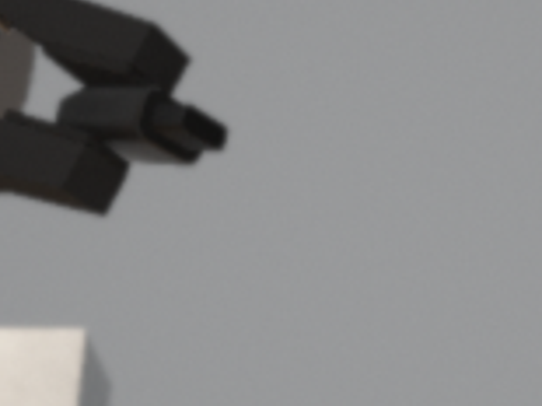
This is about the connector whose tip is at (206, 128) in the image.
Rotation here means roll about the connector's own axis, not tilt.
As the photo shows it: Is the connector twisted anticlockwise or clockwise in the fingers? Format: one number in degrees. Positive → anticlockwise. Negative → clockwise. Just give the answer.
8.0
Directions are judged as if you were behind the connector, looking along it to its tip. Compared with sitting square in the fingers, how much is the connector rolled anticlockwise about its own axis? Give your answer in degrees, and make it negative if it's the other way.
-8.0
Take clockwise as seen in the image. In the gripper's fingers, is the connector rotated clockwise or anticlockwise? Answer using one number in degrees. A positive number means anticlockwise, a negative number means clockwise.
8.0
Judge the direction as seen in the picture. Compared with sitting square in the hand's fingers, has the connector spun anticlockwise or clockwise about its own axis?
Anticlockwise
